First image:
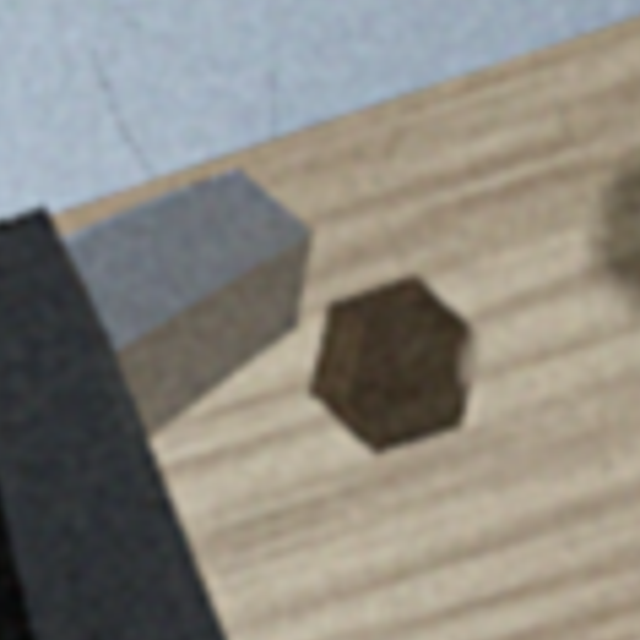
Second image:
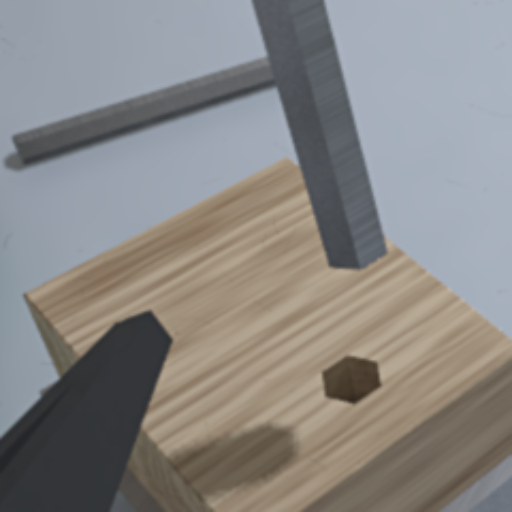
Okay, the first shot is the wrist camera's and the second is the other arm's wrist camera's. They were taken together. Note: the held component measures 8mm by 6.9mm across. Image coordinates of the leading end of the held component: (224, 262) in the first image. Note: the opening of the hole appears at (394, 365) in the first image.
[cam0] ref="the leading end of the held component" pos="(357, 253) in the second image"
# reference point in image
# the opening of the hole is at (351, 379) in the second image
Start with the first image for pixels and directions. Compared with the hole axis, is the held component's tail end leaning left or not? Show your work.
Tip at (224, 262)
20 mm back along its center line: (135, 314)
If it were straight, that would be at (104, 215)
The difference has a component of 28.9 px right
At about 26.98 px/mm, that's 28.9 / 26.98 = 1.1 mm
Its tail end leans asin(1.1 / 20) = 3° that way, so its tip points left
Answer: No

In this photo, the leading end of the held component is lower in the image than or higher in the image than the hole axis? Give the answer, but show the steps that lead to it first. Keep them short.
Tip at (224, 262), hole at (394, 365)
Gap along the axis ≈ 24.8 mm
Pushed straight in, it lands at (339, 308)
Its miss has a component of 57.5 px toward the top of the picture
Scale that way ≈ 21.58 px/mm
Offset = 57.5 / 21.58 = 2.7 mm
Answer: Higher

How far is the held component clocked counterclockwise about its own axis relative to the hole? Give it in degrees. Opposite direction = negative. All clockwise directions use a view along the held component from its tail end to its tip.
+1

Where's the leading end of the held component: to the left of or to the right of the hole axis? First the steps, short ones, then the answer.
Tip at (224, 262), hole at (394, 365)
Gap along the axis ≈ 24.8 mm
Pushed straight in, it lands at (339, 308)
Its miss has a component of 55.2 px left
Scale that way ≈ 21.12 px/mm
Offset = 55.2 / 21.12 = 2.6 mm
Answer: Left

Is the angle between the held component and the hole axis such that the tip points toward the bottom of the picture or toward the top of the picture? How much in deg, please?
10° up

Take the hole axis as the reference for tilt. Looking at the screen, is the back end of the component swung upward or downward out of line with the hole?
downward

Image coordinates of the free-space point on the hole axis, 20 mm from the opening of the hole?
(310, 335)

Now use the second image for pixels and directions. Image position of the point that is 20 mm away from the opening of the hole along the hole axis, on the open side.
(333, 274)

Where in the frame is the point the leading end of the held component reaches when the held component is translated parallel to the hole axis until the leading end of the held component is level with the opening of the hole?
(377, 386)
